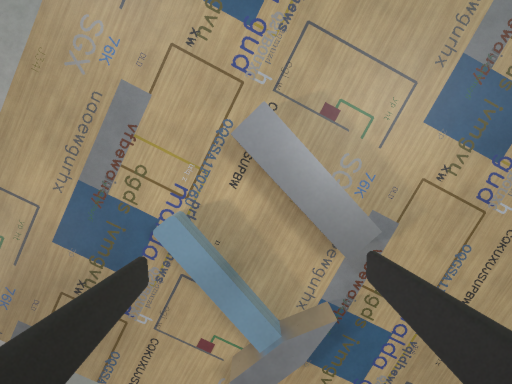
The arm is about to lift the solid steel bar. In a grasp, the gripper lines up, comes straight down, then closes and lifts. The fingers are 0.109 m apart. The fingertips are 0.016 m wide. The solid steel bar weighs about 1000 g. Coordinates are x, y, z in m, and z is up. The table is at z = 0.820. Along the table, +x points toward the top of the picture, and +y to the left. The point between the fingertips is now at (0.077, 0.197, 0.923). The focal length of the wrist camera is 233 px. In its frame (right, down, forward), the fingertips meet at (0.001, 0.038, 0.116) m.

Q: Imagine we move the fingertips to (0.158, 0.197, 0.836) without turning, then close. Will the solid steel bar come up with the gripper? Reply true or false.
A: false

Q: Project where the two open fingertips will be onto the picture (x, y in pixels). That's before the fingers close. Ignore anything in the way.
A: (190, 129) and (321, 126)

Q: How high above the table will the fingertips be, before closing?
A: 0.016 m
